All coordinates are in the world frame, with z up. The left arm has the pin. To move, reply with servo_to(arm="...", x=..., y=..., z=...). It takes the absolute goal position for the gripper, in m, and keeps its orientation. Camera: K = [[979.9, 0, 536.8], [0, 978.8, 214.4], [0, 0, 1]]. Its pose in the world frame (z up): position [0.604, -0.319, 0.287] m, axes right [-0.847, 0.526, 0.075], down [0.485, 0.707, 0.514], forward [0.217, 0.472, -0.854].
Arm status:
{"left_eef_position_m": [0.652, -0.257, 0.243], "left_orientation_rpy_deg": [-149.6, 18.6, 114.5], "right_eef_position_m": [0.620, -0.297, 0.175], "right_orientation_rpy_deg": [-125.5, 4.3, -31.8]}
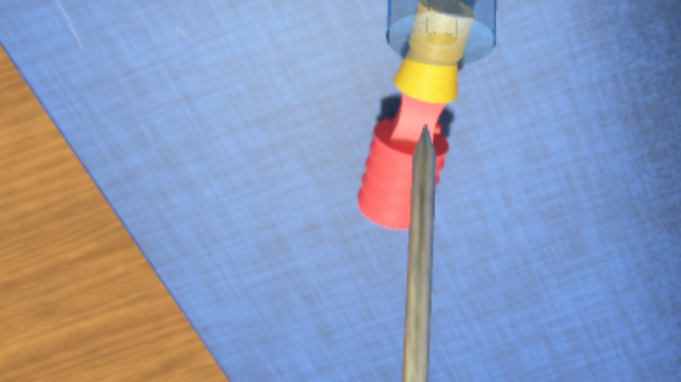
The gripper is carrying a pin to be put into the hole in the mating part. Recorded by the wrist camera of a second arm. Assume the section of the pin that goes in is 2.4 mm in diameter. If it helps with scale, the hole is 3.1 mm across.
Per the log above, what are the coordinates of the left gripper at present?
[0.652, -0.257, 0.243]
